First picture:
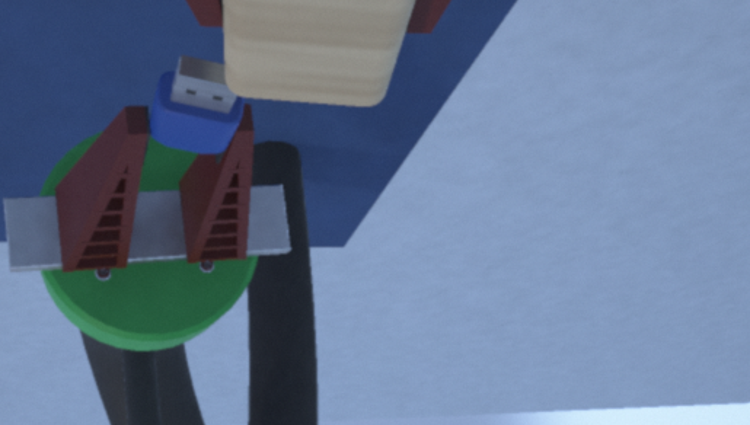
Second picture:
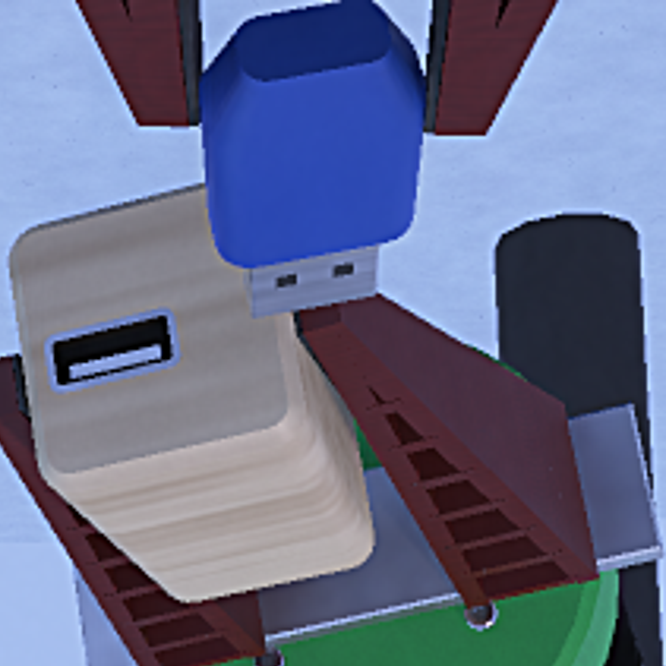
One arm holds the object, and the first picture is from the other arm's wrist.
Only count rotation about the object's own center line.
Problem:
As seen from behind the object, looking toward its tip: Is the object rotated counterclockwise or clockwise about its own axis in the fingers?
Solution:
counterclockwise
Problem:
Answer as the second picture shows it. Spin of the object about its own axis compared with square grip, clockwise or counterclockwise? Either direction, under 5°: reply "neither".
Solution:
counterclockwise
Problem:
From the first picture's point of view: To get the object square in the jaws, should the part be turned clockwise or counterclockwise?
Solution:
counterclockwise
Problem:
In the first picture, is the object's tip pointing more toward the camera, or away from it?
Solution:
toward
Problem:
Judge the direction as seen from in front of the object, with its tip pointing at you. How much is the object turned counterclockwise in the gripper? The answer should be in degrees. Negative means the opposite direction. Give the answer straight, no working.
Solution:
-14
